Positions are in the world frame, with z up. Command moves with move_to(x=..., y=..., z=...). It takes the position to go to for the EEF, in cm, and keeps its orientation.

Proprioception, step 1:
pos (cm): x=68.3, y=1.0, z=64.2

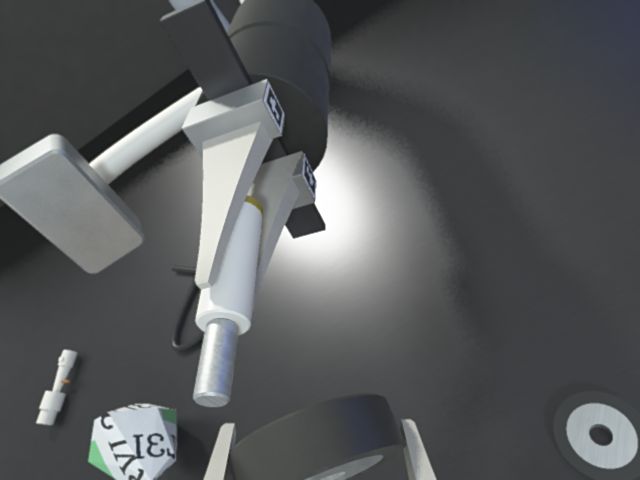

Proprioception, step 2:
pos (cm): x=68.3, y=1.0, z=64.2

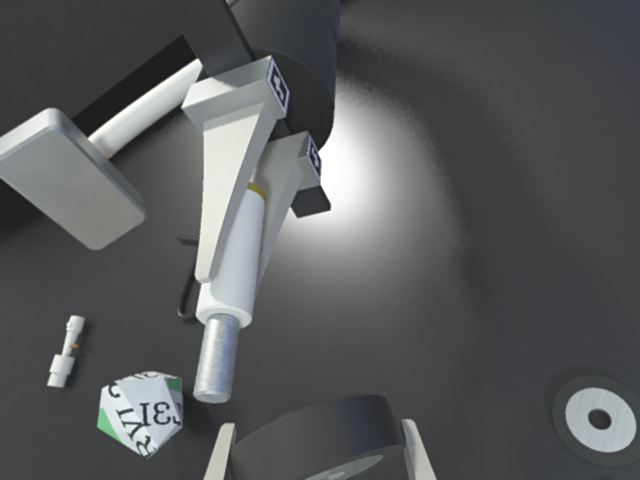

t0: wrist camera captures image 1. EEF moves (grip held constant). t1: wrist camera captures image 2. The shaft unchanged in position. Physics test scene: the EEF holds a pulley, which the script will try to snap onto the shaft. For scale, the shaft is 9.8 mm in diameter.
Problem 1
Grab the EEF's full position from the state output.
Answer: x=68.3, y=1.0, z=64.2
